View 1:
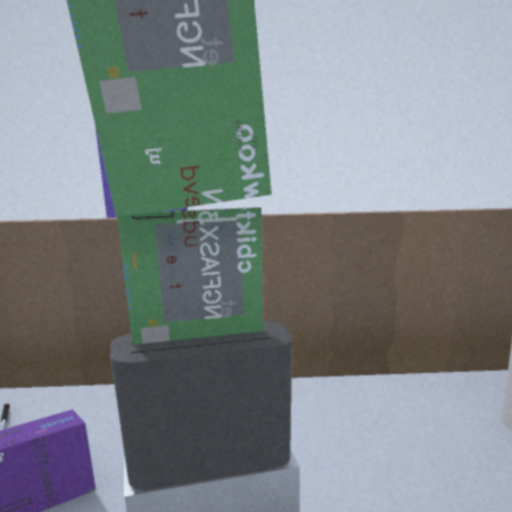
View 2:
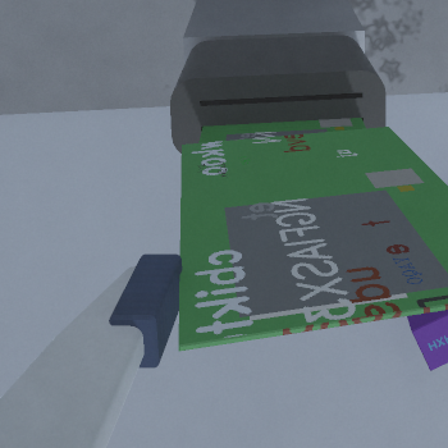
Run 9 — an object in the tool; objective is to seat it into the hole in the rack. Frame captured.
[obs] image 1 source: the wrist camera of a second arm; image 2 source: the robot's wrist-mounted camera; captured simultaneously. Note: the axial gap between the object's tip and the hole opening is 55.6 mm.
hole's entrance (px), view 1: (202, 345)
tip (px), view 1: (196, 205)
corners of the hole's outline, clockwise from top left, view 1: (132, 351), (267, 337), (268, 339), (132, 353)
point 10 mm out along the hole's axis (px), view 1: (200, 321)
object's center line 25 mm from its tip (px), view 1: (184, 128)
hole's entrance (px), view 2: (282, 99)
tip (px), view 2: (288, 136)
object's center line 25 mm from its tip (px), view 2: (304, 169)
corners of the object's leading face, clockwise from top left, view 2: (187, 143), (383, 126), (383, 130), (187, 147)
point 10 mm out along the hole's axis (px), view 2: (283, 108)
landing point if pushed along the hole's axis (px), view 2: (282, 79)
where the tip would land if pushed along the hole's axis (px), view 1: (205, 352)
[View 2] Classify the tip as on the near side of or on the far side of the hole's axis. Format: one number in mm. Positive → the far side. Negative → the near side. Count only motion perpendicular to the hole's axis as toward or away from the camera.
-6.8
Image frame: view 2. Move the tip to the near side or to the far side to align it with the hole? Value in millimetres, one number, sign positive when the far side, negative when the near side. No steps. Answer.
+6.8
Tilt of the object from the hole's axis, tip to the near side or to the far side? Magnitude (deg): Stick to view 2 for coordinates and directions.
2° to the far side
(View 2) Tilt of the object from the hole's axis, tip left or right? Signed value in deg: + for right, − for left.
-6
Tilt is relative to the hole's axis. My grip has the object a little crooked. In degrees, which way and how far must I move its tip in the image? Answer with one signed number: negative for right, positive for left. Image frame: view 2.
-6°
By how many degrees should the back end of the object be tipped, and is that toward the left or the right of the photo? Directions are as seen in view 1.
6°, toward the right.
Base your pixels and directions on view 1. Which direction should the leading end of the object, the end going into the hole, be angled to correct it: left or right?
left
